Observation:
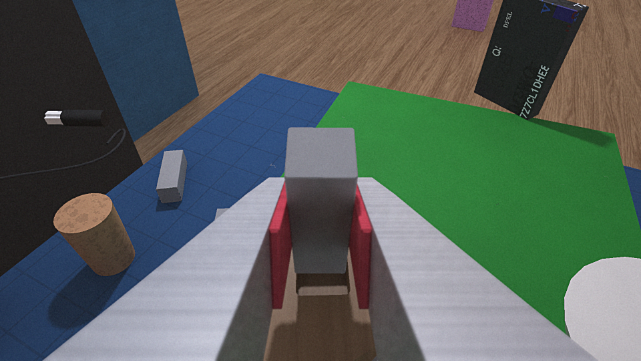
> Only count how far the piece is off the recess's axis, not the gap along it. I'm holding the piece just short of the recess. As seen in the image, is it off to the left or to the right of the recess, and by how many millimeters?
To the left, 1 mm
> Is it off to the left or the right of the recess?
left
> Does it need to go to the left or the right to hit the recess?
right
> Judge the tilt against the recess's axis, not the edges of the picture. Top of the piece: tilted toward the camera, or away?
Toward
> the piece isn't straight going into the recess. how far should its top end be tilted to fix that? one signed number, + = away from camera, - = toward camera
+7°
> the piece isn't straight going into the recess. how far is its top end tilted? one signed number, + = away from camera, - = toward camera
-7°
